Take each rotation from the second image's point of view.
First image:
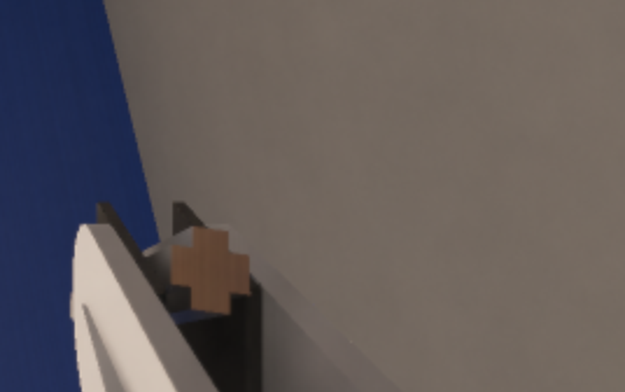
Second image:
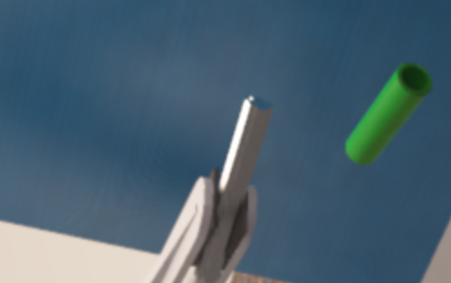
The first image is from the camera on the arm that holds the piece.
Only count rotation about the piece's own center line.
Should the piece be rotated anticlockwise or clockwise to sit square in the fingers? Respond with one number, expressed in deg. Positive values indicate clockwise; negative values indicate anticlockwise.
+7.5

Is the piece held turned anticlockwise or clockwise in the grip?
Anticlockwise
